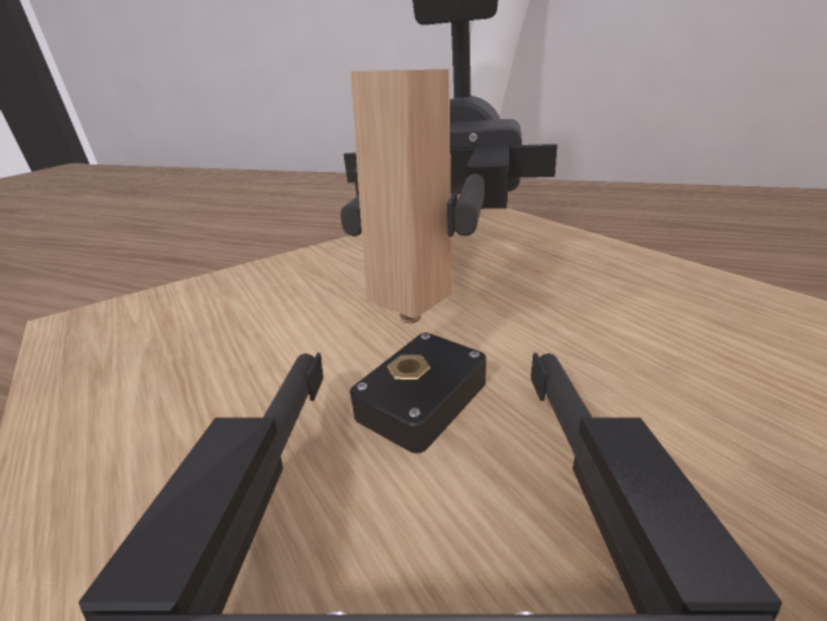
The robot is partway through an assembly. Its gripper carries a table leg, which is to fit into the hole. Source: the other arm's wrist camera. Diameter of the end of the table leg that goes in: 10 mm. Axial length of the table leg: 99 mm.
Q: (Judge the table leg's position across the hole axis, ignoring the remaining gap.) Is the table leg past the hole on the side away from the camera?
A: Yes
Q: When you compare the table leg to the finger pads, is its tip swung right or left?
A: left
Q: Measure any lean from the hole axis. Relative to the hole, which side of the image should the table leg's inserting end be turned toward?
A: Right
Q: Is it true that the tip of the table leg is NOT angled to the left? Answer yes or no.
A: no
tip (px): (410, 318)
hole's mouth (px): (408, 366)
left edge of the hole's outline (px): (396, 367)
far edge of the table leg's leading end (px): (409, 313)
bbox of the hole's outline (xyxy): [396, 358, 420, 373]
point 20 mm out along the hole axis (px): (405, 329)
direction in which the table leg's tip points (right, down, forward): [0.02, 0.88, 0.48]
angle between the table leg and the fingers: 89°
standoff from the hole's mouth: 19 mm
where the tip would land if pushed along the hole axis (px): (413, 353)
